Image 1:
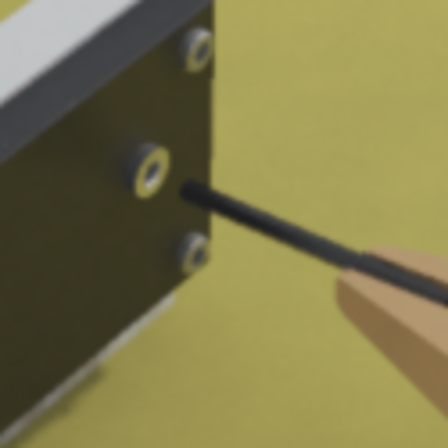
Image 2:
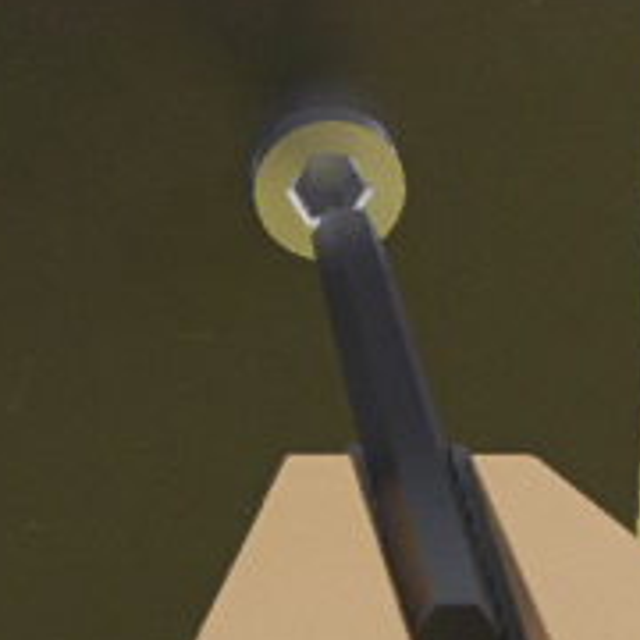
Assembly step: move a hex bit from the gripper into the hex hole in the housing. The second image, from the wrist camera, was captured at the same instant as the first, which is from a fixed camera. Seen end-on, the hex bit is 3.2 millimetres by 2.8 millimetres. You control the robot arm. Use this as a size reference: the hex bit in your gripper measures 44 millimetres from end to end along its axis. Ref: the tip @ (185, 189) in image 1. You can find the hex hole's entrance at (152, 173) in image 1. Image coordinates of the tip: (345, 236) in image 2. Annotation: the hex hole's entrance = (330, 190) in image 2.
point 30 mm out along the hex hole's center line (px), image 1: (333, 265)
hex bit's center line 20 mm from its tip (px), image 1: (303, 240)
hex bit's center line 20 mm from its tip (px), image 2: (386, 385)
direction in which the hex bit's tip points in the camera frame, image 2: [0.03, -0.19, 0.98]
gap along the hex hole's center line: 5 mm
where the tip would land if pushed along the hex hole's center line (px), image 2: (332, 190)
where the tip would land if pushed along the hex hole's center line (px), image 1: (153, 172)
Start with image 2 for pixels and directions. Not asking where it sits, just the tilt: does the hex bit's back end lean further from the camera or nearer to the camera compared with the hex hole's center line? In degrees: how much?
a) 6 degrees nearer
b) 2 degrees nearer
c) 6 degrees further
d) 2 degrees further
a
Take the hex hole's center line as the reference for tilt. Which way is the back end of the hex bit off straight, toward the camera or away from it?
Toward the camera, by 6°.
